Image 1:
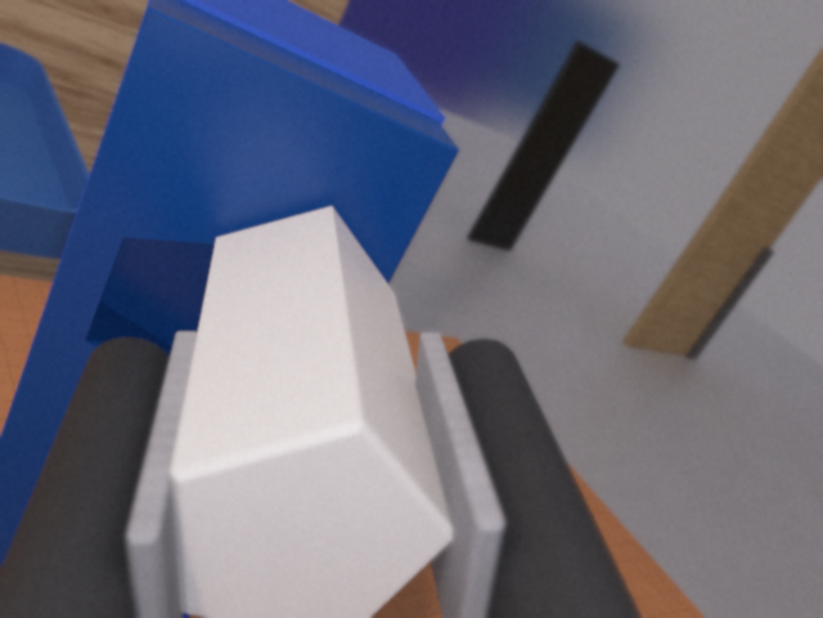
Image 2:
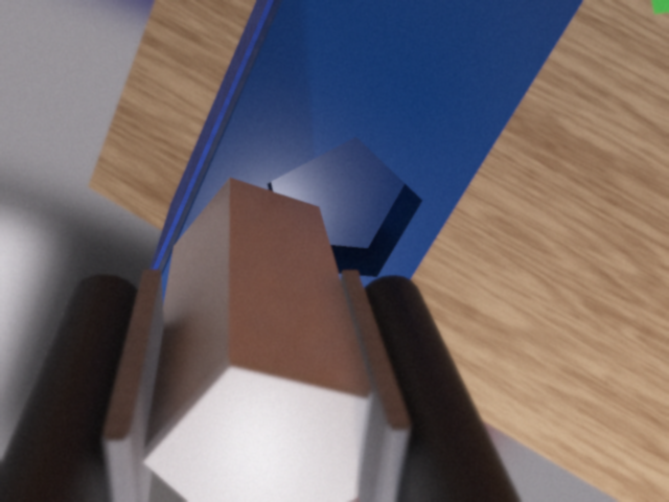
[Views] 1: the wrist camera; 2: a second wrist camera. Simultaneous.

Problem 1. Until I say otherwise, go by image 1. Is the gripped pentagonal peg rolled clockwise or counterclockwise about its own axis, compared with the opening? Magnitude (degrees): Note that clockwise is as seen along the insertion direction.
Counterclockwise, 22°

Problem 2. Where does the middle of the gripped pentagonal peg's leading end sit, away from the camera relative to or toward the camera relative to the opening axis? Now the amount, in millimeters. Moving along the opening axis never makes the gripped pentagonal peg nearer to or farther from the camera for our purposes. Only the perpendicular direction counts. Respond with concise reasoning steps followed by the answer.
Image 1: leading end at [298, 289], opening at [187, 317]
Image 2: leading end at [253, 245], opening at [342, 215]
Let g be the gap along the axis, d the offset away from image 1's camera, and s the offset to the right in image 1
s ≈ 14.8 mm
In image 1 it looks -5.6 mm out along the axis: 0.49 g + 0.86 d - 0.12 s = -5.6
In image 2 it looks 0.8 mm out along the axis: 0.43 g - 0.85 d - 0.32 s = 0.8
Solving: g = 1.9 mm, d = -5.5 mm
Answer: Toward, 5.5 mm

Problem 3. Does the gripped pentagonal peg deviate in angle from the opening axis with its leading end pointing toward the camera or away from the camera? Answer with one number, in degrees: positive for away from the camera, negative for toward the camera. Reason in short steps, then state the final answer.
Leading end at [298, 289]
30 mm back along its center line: [302, 421]
If it were straight, that would be at [313, 423]
The difference has a component of 2.4 px toward the camera
At about 7.87 px/mm, that's 2.4 / 7.87 = 0.3 mm
Its rear end leans asin(0.3 / 30) = 1° that way, so its leading end points away from the camera
Answer: 1
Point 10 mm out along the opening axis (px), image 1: [182, 356]
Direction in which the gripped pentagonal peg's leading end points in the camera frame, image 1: [-0.14, -0.47, 0.87]
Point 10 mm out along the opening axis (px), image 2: [349, 241]
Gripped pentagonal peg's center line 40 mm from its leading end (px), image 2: [263, 406]
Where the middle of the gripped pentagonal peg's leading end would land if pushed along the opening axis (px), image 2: [253, 240]
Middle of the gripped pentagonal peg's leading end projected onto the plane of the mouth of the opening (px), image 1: [297, 283]

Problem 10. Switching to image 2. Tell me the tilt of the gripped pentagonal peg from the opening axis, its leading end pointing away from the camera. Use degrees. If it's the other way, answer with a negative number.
-1
